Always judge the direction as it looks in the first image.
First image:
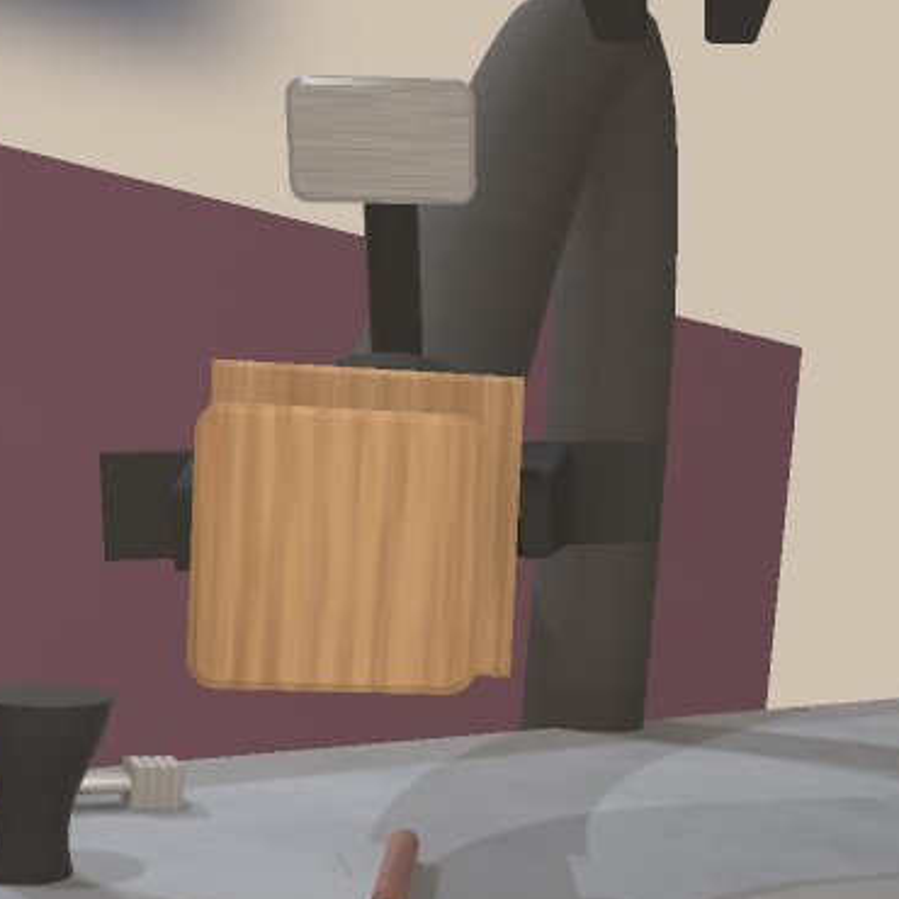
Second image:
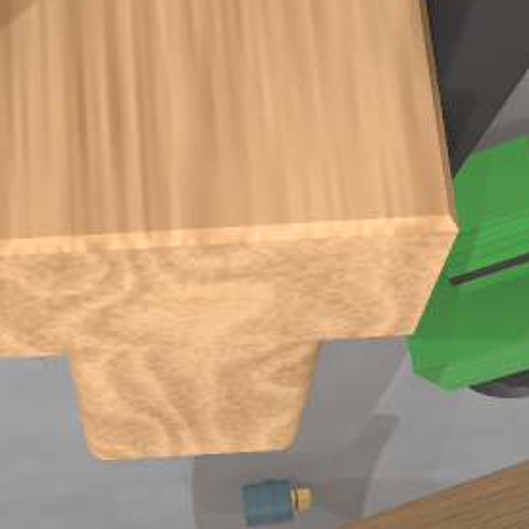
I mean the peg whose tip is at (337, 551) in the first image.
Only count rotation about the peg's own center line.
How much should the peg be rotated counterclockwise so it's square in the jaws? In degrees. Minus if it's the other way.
4
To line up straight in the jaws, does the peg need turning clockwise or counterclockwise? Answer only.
counterclockwise
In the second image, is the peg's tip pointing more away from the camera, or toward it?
away
